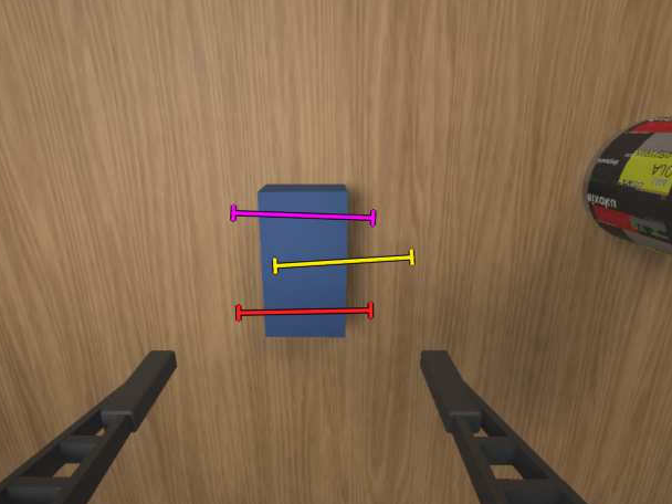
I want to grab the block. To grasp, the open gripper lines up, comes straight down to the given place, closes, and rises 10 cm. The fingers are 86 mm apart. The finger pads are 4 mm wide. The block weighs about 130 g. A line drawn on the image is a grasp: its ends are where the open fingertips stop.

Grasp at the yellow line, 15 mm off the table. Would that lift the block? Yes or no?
No
